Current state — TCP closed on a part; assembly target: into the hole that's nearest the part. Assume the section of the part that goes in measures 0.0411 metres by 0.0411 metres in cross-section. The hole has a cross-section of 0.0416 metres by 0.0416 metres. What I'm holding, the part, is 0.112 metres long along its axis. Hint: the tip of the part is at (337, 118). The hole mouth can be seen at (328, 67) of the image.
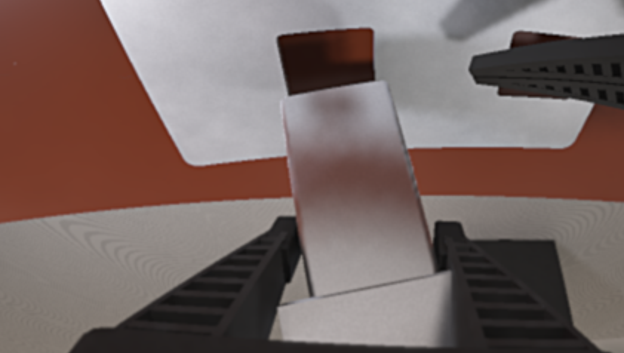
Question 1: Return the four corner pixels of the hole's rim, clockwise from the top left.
(274, 35), (374, 27), (375, 97), (289, 103)
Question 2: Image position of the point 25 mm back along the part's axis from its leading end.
(347, 169)
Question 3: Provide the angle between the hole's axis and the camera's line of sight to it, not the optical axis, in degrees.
39°
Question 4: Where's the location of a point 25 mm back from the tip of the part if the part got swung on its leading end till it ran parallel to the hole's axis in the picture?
(337, 165)
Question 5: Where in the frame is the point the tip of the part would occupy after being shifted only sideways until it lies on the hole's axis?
(328, 114)
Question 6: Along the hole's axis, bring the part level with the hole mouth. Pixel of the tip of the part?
(336, 70)
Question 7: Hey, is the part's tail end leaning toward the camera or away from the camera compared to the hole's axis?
Away
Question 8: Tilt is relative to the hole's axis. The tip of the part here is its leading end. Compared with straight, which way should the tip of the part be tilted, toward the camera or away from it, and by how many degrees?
Away from the camera, 8°
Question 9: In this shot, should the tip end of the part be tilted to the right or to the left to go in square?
It should be tilted to the right.
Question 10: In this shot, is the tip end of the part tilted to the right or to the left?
It's tilted to the left.
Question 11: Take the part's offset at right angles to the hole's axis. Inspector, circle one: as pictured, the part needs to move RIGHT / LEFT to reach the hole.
Left
